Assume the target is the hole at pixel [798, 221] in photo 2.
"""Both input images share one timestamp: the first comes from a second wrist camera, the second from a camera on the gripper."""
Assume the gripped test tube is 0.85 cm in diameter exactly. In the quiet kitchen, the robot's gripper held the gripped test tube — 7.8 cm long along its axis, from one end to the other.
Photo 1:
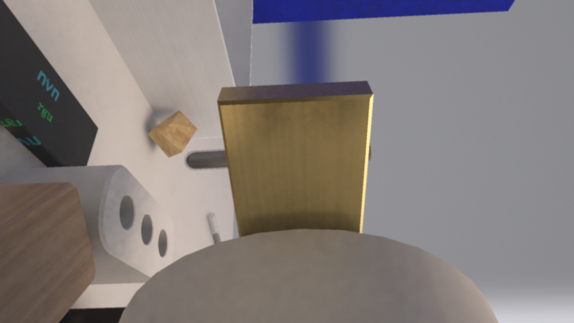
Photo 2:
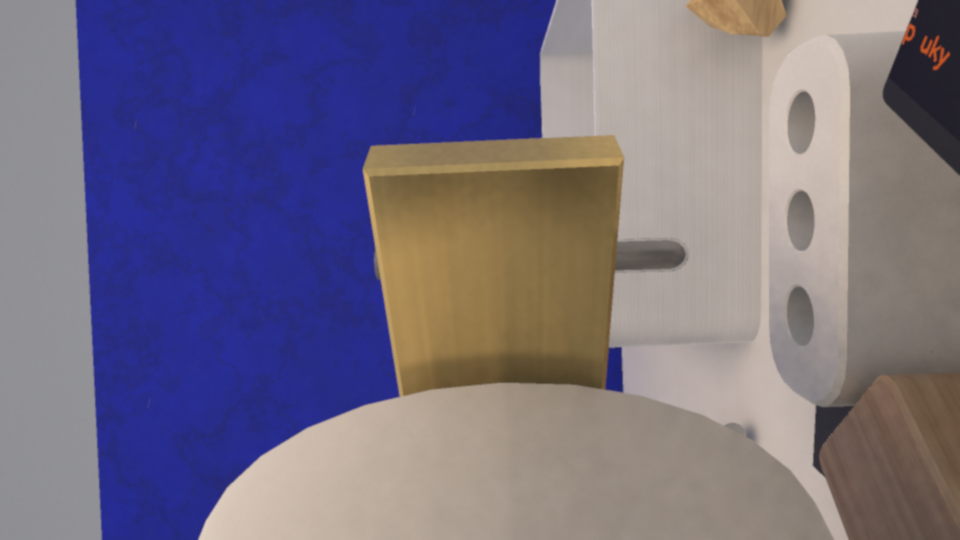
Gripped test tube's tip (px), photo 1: (184, 161)
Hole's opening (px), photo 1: (147, 229)
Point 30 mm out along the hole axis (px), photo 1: (220, 226)
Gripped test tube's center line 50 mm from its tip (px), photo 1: (302, 154)
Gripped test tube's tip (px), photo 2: (687, 254)
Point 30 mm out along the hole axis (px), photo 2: (652, 227)
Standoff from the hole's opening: 15 mm
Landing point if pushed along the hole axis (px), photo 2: (747, 251)
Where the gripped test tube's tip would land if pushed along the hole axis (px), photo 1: (150, 162)

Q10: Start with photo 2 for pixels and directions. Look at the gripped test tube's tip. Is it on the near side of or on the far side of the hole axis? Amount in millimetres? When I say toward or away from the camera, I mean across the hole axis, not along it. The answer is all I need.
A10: Far side, 27 mm

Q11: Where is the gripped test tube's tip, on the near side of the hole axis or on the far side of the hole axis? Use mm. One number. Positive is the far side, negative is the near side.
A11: +27

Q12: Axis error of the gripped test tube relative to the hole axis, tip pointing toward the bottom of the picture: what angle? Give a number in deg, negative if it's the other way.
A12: +1

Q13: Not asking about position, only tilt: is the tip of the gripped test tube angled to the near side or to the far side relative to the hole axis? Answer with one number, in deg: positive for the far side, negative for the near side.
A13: -1

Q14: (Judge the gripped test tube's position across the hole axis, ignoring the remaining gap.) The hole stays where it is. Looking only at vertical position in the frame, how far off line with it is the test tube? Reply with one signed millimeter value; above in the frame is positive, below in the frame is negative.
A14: -6 mm

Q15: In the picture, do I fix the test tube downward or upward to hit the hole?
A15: Fix it upward in the picture.

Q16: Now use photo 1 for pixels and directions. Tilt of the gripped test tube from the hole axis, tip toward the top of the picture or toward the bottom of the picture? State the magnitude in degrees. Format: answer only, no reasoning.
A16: Down, 1 deg

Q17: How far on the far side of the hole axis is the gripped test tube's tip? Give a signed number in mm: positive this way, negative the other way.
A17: +3

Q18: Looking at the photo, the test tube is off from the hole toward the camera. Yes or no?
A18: No
